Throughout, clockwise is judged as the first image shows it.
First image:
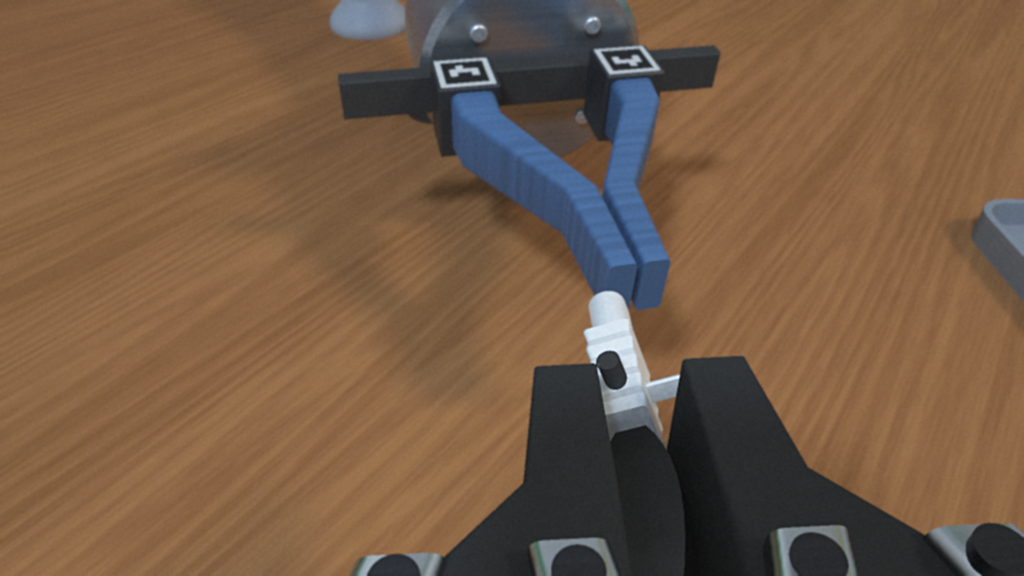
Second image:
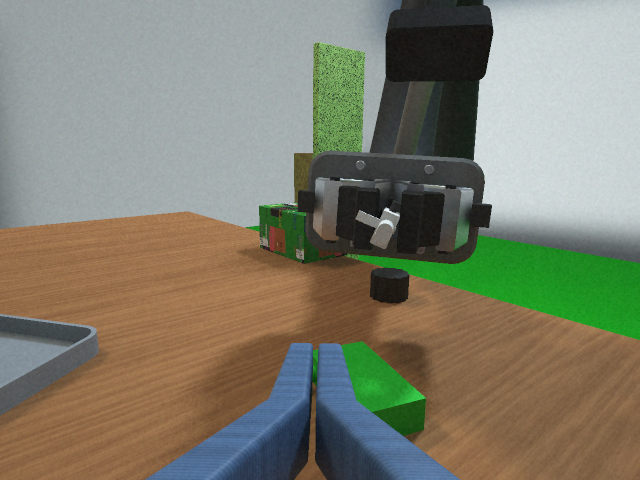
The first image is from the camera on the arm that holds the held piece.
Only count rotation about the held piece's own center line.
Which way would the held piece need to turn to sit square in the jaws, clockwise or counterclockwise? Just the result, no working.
clockwise

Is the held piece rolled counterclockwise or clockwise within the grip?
counterclockwise
